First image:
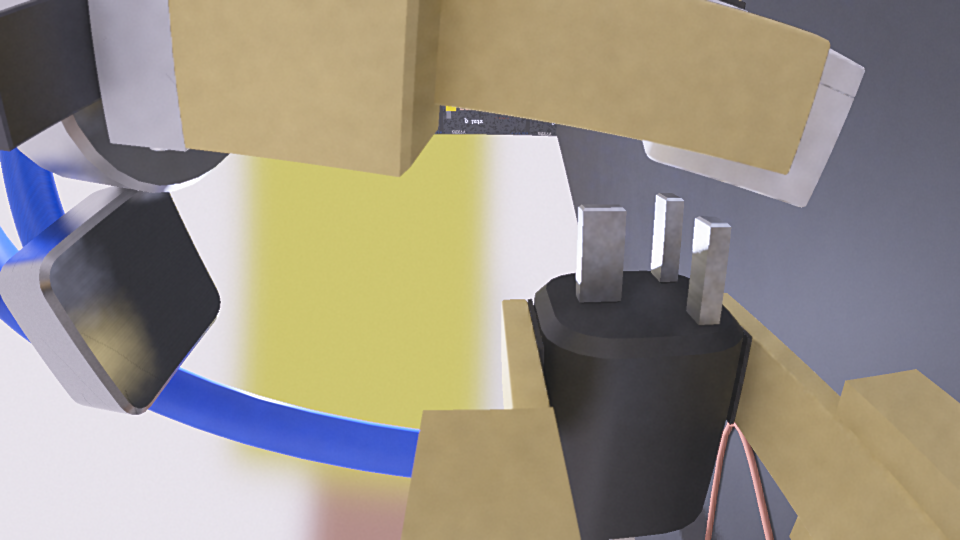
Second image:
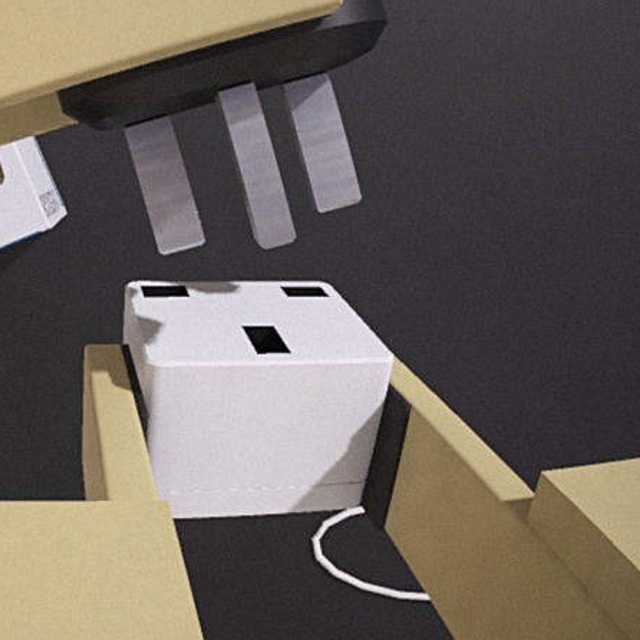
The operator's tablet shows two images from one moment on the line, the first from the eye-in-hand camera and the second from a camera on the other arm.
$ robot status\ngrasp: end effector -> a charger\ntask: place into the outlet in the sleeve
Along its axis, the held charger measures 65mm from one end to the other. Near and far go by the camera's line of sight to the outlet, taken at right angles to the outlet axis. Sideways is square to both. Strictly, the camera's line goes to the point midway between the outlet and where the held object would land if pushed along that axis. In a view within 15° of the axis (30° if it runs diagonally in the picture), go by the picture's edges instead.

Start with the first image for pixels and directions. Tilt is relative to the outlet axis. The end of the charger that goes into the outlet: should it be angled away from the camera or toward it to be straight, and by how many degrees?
Toward the camera, 13°
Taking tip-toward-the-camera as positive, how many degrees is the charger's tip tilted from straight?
-13 degrees
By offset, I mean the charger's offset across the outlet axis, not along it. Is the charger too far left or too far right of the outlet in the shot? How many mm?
Left, 8 mm
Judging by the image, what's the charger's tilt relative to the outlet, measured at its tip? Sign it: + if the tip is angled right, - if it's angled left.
-18°
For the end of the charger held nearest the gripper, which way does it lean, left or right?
right
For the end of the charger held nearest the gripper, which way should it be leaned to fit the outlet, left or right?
left
